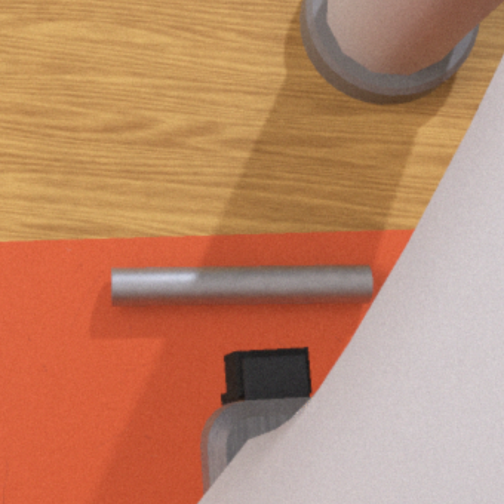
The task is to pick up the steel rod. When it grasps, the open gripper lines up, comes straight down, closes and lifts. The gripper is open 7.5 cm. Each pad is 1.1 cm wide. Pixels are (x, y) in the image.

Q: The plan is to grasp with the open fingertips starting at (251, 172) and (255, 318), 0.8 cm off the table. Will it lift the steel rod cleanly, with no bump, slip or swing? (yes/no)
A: yes
